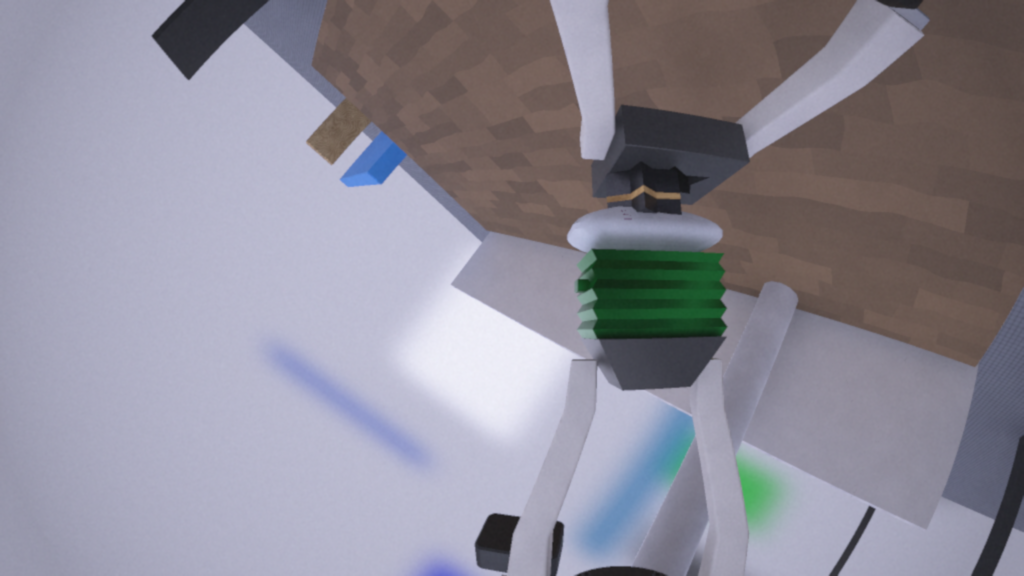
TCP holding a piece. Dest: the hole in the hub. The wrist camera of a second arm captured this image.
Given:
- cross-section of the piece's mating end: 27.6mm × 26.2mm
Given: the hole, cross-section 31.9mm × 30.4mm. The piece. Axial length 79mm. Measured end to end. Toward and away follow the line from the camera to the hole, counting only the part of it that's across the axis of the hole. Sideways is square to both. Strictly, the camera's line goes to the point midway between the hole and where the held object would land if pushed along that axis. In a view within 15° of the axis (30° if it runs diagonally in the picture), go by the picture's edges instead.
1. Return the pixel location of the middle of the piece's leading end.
[641, 175]
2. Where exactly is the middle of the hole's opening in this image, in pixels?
[671, 182]
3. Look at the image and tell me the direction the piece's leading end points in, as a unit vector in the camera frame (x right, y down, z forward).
[0.01, -0.99, 0.11]
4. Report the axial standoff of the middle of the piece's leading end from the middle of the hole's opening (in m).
0.000 m
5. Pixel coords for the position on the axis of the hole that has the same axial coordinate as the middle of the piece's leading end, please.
[671, 183]
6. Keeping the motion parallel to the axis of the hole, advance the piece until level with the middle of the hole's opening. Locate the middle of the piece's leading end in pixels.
[641, 174]
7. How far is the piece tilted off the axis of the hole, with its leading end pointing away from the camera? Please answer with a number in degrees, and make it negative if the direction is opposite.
-0.8
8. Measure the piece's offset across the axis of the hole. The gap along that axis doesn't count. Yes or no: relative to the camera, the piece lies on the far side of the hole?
No
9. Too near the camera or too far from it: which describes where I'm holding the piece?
Too near the camera.
